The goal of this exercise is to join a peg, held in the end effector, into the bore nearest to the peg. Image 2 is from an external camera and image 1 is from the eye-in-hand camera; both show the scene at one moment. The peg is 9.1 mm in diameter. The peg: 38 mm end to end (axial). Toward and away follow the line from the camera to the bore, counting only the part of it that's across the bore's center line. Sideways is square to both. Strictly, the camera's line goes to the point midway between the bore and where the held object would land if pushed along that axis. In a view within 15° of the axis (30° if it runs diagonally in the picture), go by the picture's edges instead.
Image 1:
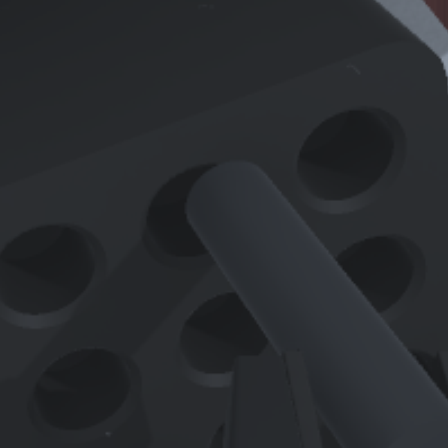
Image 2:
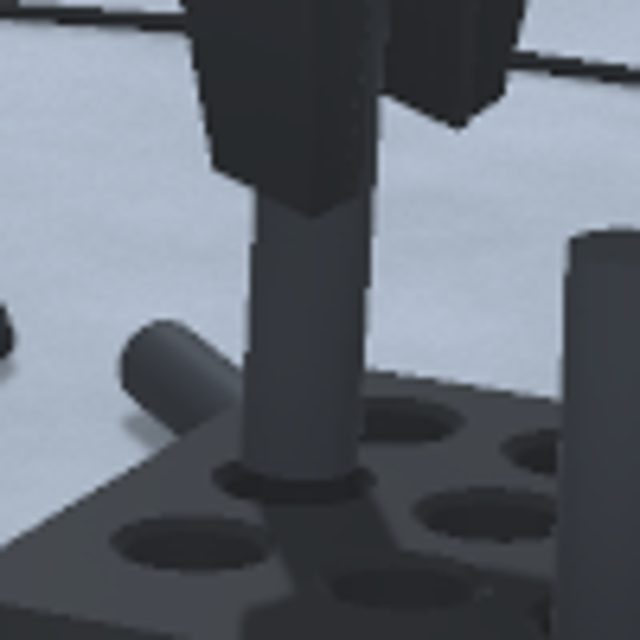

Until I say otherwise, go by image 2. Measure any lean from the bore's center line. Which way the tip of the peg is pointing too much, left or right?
It points too much to the left.

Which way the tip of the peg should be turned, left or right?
It should be turned to the right.

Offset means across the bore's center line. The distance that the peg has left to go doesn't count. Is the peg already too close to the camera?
No

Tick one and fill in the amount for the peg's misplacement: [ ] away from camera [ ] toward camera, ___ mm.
Away from camera, 3.4 mm
